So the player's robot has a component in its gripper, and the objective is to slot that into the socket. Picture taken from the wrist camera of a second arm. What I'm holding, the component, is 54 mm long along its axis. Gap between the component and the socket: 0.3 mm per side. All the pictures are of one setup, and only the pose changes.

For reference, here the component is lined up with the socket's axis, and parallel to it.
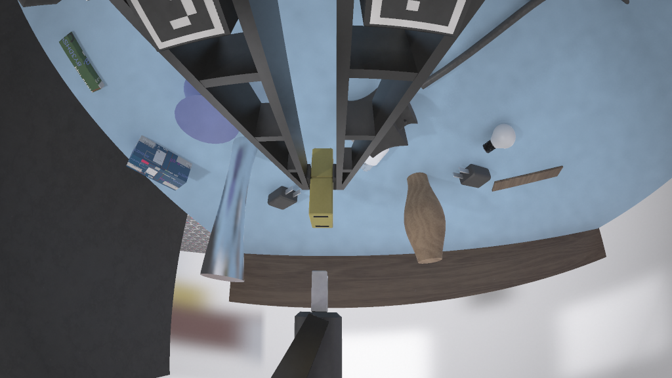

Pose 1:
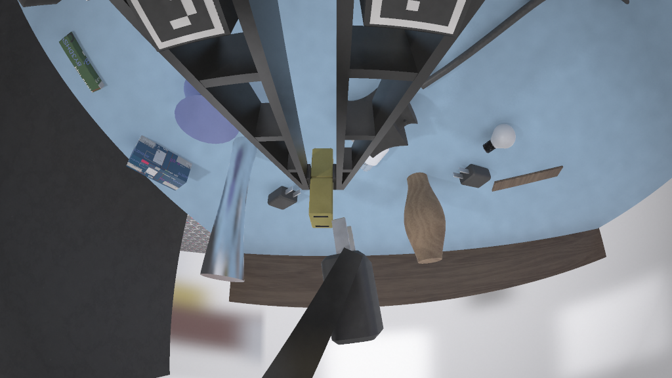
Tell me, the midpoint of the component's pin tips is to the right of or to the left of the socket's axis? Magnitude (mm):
right, 9.8 mm
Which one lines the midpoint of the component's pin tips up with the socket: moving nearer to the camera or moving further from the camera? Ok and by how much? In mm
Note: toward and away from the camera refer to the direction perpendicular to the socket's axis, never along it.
further, 0.2 mm
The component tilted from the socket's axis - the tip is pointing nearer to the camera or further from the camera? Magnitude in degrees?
further, 1 deg
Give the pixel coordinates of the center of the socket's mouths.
(321, 221)
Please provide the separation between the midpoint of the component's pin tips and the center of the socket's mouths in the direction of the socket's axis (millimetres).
0.7 mm

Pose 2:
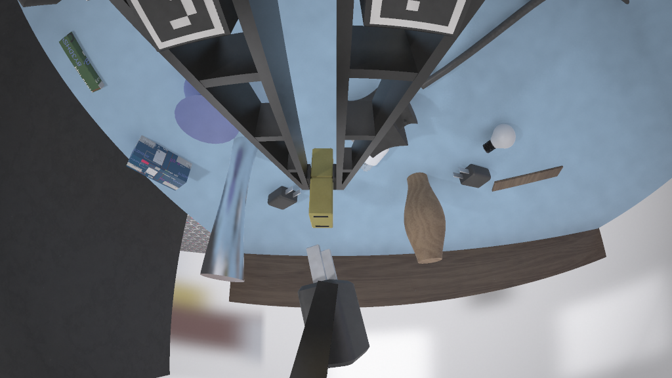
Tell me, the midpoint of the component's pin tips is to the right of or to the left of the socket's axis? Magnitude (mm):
left, 1.1 mm
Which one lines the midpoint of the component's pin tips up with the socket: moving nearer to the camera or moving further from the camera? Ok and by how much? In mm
nearer, 4.7 mm
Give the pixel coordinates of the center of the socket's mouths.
(321, 221)
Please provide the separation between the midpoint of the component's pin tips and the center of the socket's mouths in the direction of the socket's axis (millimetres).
12.0 mm

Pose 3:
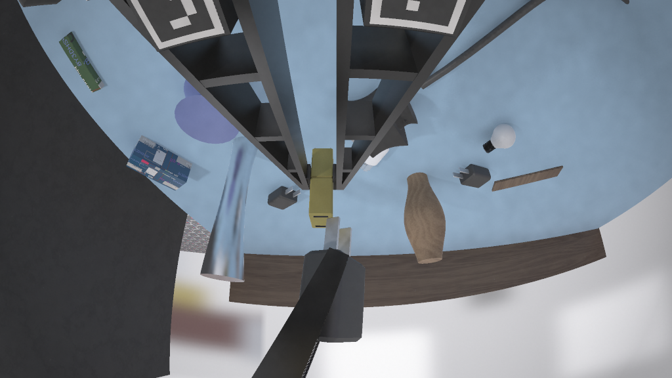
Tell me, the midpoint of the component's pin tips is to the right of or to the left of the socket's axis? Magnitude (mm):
right, 8.8 mm
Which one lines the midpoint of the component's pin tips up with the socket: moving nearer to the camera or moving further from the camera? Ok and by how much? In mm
further, 0.6 mm
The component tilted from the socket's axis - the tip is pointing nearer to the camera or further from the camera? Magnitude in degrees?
further, 3 deg
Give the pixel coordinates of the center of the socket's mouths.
(321, 221)
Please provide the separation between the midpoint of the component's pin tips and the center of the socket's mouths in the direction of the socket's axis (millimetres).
0.9 mm

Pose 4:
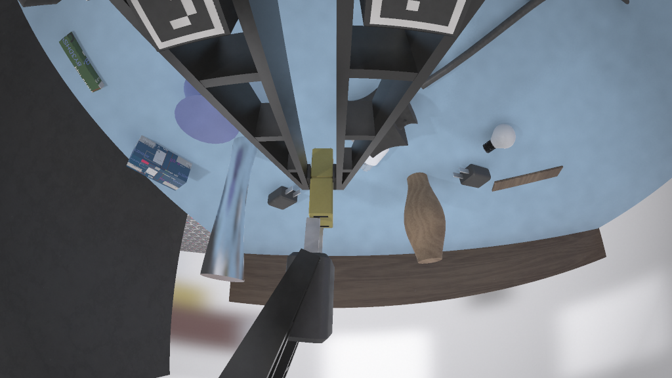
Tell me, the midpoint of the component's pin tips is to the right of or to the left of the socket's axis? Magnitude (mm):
left, 2.9 mm
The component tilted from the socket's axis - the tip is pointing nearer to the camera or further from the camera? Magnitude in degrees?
nearer, 2 deg
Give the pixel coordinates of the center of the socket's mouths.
(321, 221)
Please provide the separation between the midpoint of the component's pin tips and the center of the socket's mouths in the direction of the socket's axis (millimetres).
0.4 mm

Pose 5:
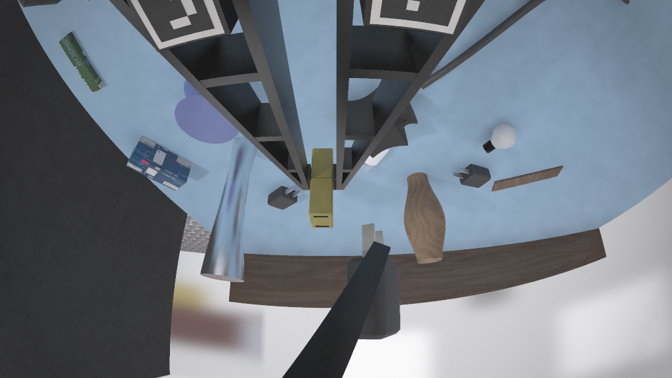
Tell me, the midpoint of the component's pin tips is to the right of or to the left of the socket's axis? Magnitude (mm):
right, 25.5 mm
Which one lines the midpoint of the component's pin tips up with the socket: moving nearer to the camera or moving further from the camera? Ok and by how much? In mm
nearer, 9.6 mm
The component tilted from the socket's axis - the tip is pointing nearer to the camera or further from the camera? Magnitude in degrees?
nearer, 1 deg
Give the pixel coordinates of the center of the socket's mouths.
(321, 221)
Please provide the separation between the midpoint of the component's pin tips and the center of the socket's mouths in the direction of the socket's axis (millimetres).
0.3 mm

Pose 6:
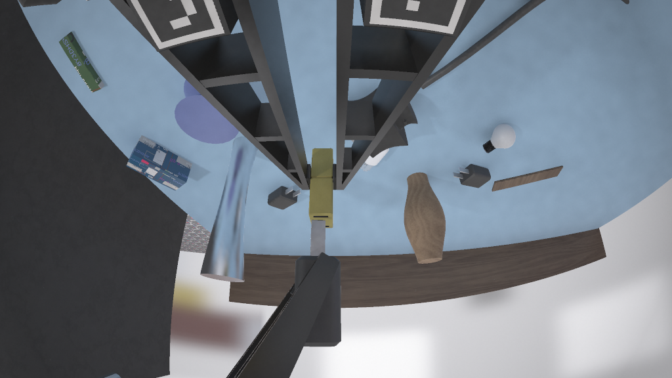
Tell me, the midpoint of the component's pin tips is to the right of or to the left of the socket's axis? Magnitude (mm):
left, 1.7 mm
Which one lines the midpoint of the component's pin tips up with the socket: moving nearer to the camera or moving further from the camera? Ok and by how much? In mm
further, 0.9 mm
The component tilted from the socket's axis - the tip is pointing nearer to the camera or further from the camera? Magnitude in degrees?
nearer, 2 deg
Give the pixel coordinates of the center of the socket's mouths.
(321, 221)
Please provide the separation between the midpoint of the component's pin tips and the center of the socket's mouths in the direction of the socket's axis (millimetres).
1.8 mm

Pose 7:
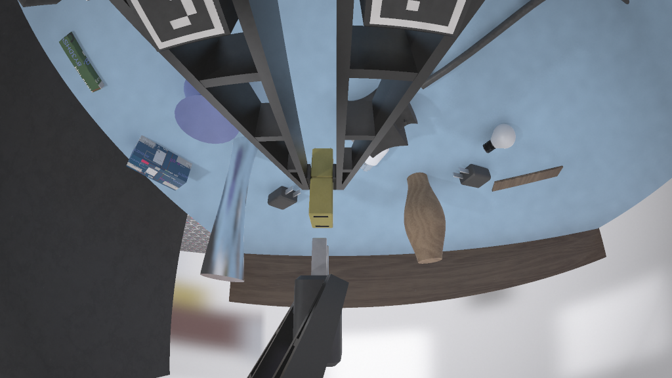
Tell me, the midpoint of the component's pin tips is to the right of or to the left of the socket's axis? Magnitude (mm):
0.0 mm
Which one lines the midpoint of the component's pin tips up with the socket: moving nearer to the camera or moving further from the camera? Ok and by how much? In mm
nearer, 0.1 mm
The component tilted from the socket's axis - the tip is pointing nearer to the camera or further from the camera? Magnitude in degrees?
0 deg
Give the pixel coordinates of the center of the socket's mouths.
(321, 221)
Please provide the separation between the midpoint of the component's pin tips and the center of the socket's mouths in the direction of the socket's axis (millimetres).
10.2 mm
